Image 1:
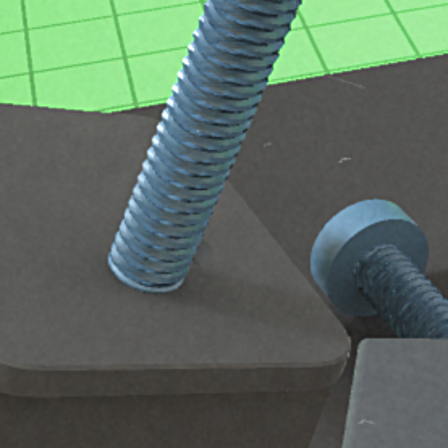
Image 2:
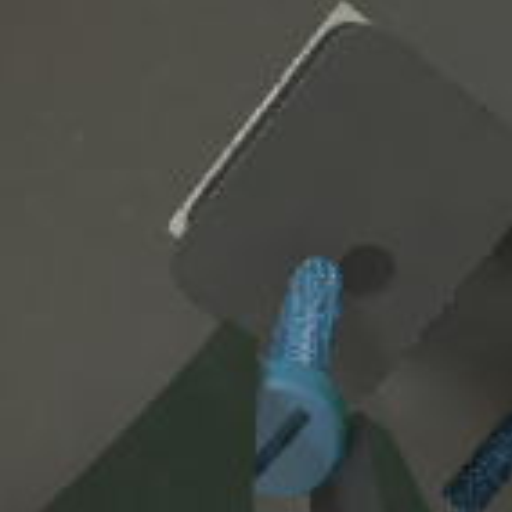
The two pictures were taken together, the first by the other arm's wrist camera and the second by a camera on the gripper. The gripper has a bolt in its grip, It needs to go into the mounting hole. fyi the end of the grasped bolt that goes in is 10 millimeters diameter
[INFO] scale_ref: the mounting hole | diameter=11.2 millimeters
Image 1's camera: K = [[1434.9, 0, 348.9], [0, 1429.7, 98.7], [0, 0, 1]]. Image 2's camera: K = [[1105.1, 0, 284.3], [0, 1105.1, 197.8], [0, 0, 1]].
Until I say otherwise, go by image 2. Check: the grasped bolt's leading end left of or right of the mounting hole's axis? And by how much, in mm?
9.8 mm left
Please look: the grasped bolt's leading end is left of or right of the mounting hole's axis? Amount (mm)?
9.8 mm left
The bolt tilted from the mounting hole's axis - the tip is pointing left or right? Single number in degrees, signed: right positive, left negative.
7.1
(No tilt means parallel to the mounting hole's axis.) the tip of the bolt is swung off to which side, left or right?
right
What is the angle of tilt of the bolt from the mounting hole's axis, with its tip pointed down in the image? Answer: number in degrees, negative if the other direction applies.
-7.0
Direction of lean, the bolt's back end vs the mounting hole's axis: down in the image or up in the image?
down
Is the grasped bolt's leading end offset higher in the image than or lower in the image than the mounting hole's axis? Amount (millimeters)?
1.7 mm lower
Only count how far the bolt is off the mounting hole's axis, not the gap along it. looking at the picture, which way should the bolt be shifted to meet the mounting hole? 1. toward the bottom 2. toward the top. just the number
2
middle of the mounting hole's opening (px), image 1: [172, 245]
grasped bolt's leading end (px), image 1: [145, 268]
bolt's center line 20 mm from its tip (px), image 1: [198, 139]
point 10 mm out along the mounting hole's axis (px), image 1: [193, 177]
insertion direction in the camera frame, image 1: [-0.31, 0.89, 0.33]
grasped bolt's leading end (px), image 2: [317, 280]
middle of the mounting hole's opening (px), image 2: [367, 271]
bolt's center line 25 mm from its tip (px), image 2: [304, 333]
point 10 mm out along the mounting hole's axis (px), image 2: [371, 284]
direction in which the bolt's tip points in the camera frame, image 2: [0.12, -0.29, 0.95]
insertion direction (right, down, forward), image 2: [-0.01, -0.18, 0.98]
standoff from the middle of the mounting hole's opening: 0.9 mm
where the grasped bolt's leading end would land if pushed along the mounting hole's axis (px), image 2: [317, 279]
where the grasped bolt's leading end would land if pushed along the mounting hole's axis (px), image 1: [143, 274]
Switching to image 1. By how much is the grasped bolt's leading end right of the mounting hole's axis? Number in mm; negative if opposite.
-2.2
